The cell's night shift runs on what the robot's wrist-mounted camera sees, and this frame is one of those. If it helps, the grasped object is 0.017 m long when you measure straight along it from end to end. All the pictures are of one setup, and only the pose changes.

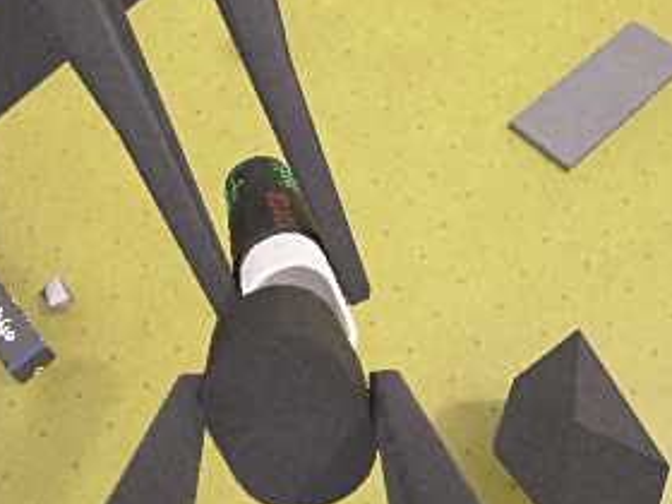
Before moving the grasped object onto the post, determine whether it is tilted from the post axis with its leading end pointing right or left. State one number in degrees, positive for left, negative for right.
-5.9

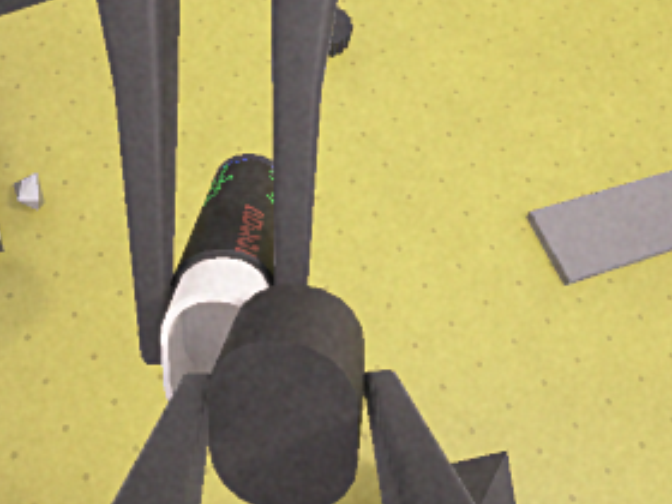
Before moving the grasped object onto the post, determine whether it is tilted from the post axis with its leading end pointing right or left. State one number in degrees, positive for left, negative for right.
-7.4

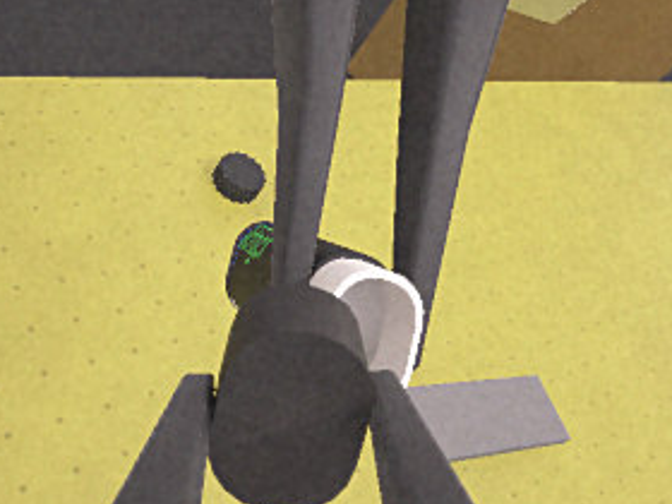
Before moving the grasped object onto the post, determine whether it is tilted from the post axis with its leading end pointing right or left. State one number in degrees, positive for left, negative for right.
-12.7

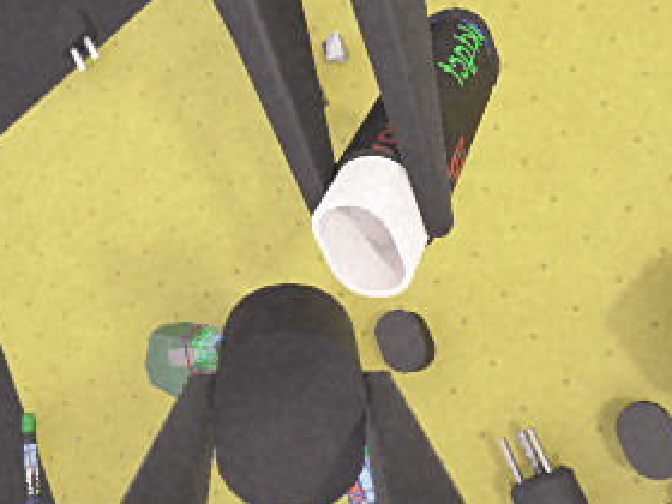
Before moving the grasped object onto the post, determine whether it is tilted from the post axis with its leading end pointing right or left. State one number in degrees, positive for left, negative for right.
+13.8

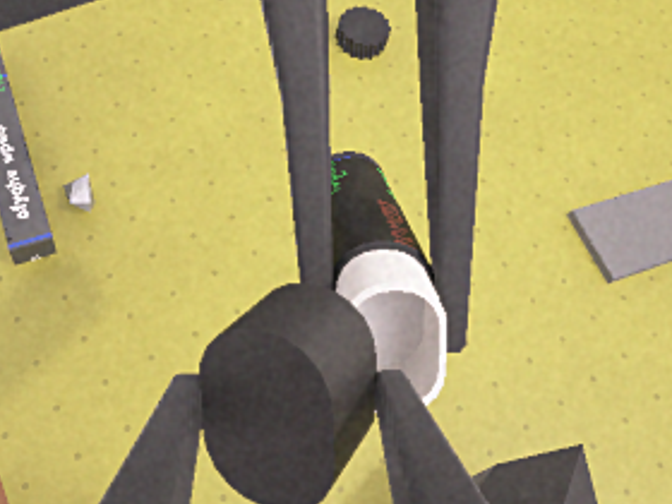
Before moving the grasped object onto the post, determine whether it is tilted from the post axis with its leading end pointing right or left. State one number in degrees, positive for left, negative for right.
-26.7

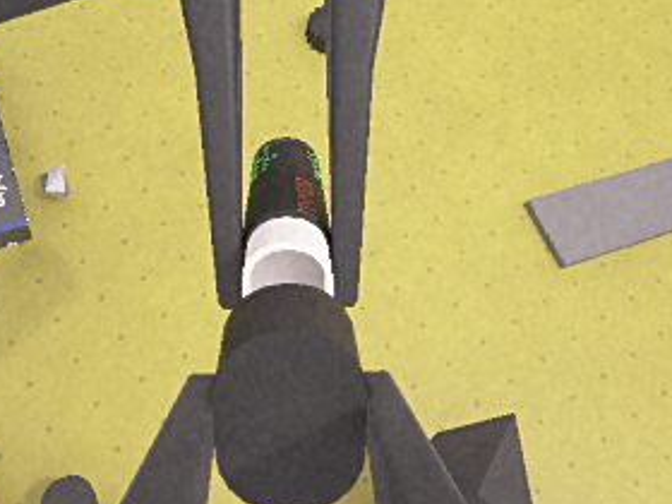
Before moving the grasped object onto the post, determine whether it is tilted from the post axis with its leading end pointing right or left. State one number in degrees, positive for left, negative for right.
0.0

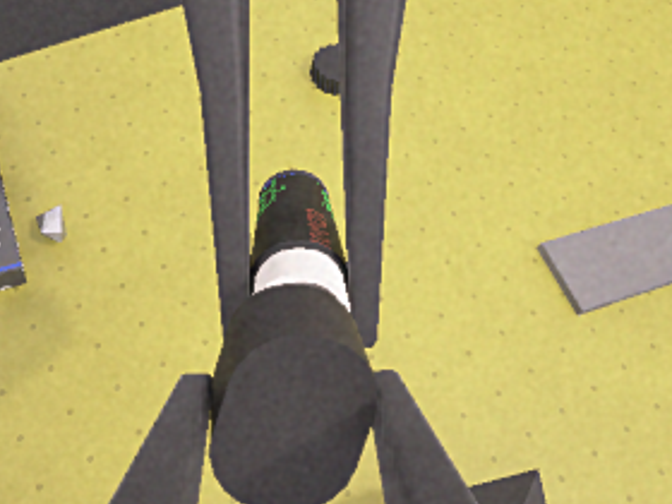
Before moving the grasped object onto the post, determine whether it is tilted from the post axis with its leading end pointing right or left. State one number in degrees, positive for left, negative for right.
+4.1

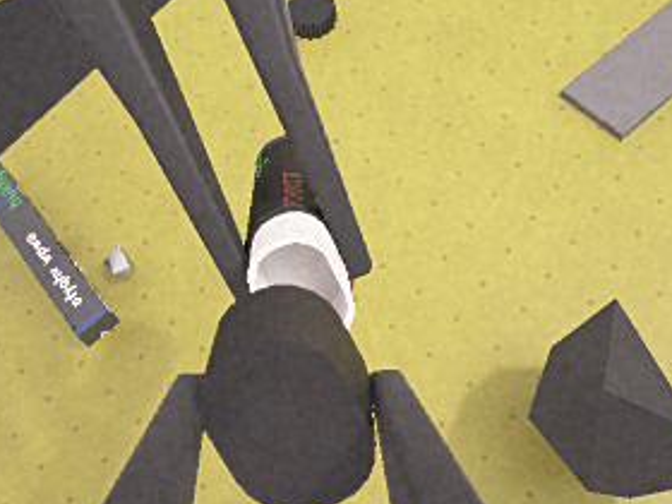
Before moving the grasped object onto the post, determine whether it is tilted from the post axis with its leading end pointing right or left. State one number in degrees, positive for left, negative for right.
-3.2
